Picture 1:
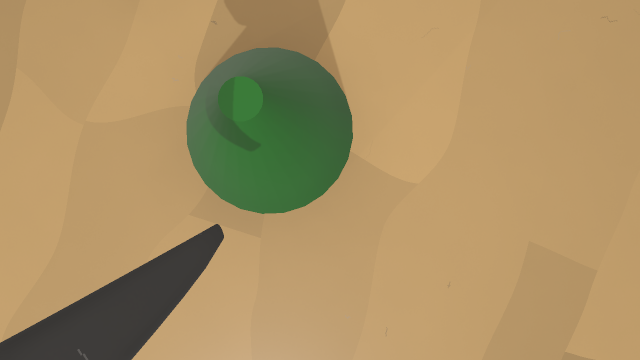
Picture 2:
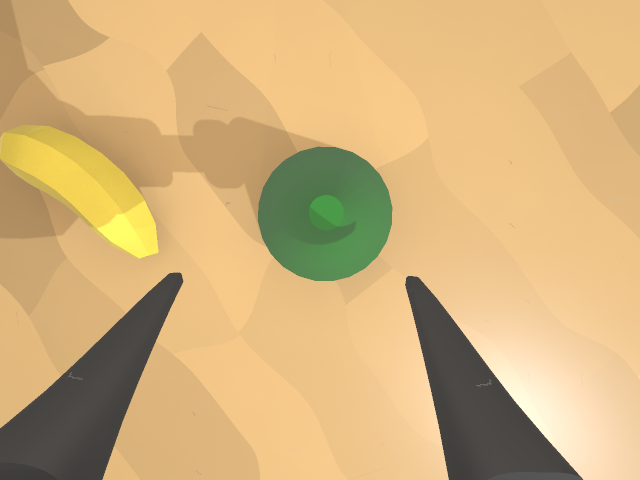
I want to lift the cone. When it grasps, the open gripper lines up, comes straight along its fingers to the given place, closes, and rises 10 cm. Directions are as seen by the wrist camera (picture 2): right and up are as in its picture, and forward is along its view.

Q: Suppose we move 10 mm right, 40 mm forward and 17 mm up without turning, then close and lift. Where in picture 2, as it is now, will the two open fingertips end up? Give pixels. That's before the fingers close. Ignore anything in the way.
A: (234, 233) and (409, 236)

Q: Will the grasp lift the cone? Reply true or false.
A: false

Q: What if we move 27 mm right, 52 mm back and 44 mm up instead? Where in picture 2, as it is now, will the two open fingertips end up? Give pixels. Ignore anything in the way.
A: (221, 105) and (571, 109)

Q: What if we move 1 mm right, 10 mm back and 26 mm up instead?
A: (175, 202) and (414, 206)

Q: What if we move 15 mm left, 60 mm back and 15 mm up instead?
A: (12, 231) and (398, 236)

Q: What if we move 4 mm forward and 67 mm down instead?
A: (186, 456) and (403, 460)

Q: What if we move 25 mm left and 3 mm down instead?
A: (113, 284) and (336, 288)

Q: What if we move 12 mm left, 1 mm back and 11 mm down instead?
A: (149, 308) and (373, 312)

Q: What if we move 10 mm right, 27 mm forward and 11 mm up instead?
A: (227, 245) and (415, 247)

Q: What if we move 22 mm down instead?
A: (182, 338) and (405, 342)
